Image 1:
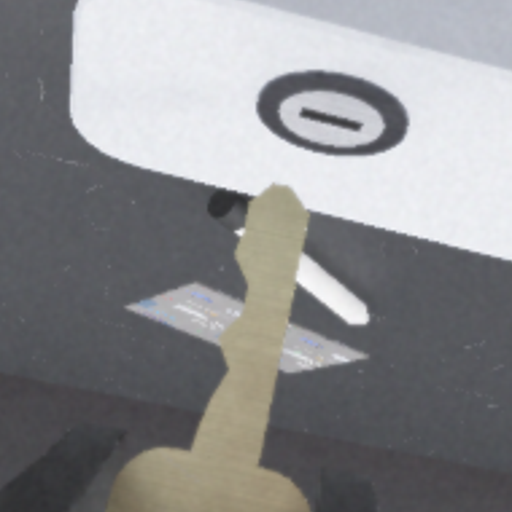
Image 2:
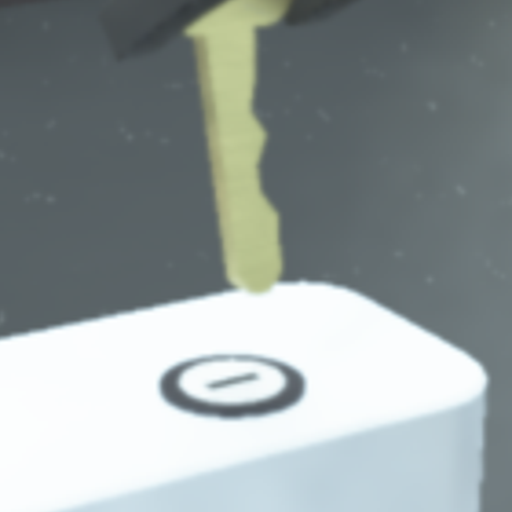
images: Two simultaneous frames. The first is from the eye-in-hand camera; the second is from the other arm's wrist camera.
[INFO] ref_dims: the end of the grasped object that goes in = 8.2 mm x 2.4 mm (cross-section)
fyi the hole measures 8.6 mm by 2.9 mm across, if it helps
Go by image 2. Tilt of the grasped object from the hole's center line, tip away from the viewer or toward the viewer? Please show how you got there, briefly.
If it were straight, the grasped object would be seen about 70° from end-on
It's seen about 80° from end-on
Its rear end leans 80 - 70 = 10° away from the viewer, so its tip points toward the viewer
=> Toward

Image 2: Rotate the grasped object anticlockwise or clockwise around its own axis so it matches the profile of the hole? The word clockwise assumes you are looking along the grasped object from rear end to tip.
Clockwise

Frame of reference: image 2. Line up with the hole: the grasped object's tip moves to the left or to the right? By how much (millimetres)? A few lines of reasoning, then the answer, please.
Tip at x=259, y=294, hole at x=232, y=381
Gap along the axis ≈ 11.5 mm
Pushed straight in, it lands at x=261, y=374
Its miss has a component of 29.1 px to the right
Scale that way ≈ 7.19 px/mm
Offset = 29.1 / 7.19 = 4.0 mm
=> 4.0 mm left

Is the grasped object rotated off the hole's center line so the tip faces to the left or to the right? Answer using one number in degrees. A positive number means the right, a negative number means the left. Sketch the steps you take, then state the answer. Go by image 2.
Tip at x=259, y=294
30 mm back along its center line: x=228, y=59
If it were straight, that would be at x=254, y=64
The difference has a component of 26.4 px to the left
At about 7.86 px/mm, that's 26.4 / 7.86 = 3.4 mm
Its rear end leans asin(3.4 / 30) = 7° that way, so its tip points to the right
=> 7

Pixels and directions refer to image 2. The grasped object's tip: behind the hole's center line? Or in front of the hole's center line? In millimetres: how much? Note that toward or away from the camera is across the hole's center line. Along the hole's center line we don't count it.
2.4 mm behind

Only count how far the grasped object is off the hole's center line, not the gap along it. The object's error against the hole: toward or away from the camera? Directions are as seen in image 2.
Away
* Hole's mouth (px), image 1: x=331, y=119
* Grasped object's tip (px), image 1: x=282, y=186
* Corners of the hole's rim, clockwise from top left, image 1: x=302, y=106, x=364, y=122, x=359, y=132, x=298, y=116
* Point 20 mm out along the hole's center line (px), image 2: x=227, y=239
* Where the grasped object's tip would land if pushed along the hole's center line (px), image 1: x=297, y=111
